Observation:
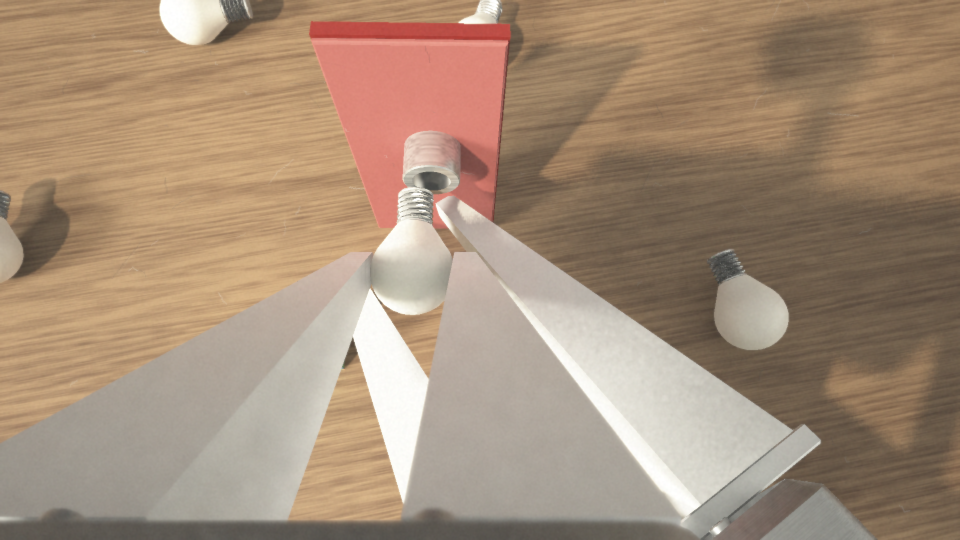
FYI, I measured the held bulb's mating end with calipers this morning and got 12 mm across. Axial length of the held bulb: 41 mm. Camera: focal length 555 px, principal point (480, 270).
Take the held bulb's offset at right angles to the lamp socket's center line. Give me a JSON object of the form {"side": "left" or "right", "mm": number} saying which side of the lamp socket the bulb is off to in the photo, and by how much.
{"side": "left", "mm": 4.8}
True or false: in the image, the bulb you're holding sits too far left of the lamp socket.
True
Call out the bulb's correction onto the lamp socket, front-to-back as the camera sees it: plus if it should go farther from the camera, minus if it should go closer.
-5.5 mm
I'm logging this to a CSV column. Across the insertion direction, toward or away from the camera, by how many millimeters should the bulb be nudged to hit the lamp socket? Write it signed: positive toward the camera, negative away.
5.5
